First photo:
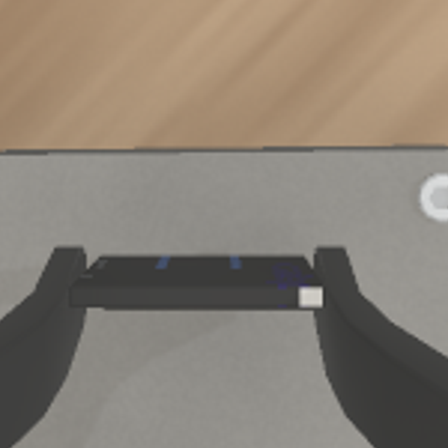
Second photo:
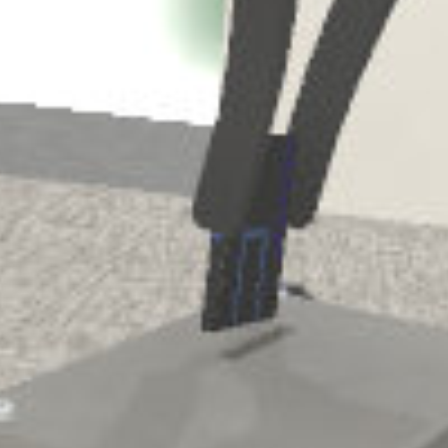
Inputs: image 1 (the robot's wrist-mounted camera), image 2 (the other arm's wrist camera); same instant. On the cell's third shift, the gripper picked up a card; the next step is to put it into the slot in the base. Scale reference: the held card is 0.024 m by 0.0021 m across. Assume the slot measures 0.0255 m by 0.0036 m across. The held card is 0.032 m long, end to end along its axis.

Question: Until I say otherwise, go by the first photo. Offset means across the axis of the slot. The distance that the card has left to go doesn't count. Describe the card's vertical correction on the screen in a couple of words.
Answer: Move it down
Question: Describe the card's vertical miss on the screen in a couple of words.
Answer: Too far up
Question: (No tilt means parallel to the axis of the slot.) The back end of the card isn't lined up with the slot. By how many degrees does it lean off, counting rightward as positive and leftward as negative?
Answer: +6°
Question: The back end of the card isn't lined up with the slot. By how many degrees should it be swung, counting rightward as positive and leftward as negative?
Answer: -6°
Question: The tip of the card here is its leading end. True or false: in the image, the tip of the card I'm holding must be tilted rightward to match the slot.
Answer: True
